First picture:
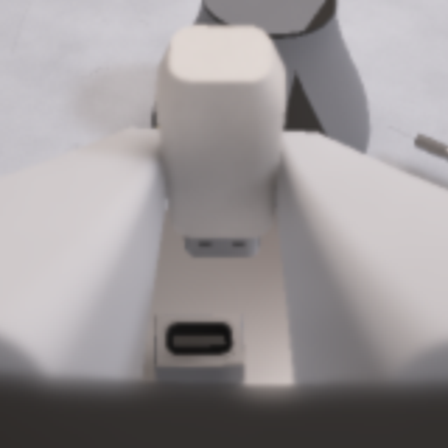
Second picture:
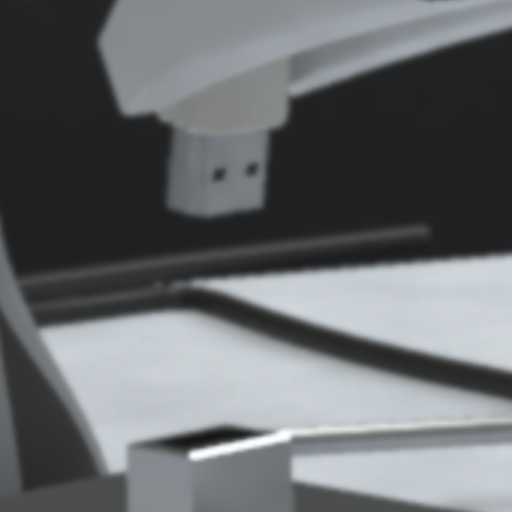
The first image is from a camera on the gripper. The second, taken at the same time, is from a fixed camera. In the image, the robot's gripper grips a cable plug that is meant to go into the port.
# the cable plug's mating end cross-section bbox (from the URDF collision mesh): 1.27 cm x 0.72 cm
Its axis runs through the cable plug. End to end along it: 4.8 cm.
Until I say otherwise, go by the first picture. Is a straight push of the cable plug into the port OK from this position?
No. Tilt the cable plug's upper end 11 degrees away from the camera, pivoting on its tip. Turn it 3 degrees counterclockwise, as seen from its upper end. Shift the cable plug 4.2 mm left and 1.8 mm towards the camera. Then slide it straight in.

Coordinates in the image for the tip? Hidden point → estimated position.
[222, 239]

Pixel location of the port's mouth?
[199, 338]

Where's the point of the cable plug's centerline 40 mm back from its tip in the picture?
[220, 95]

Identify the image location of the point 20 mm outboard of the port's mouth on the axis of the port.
[198, 282]

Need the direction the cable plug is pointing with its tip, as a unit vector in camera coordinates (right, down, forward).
[-0.03, 0.59, 0.80]

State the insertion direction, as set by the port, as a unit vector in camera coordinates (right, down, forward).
[-0.04, 0.74, 0.67]

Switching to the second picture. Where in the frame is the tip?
[214, 204]

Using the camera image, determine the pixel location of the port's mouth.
[208, 438]

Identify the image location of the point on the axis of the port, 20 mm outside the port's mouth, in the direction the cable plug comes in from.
[202, 286]

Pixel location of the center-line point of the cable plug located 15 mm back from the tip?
[223, 92]

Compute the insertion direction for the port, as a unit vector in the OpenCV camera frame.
[0.01, 0.96, 0.27]

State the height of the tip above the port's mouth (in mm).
30.1 mm

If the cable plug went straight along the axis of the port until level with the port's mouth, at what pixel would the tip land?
[223, 432]

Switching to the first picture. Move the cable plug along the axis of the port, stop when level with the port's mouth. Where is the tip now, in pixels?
[220, 331]

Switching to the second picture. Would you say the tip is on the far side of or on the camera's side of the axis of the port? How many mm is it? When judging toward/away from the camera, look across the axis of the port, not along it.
far side, 4.1 mm

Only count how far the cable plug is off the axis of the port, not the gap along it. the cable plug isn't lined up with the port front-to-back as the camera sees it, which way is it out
back, away from the camera
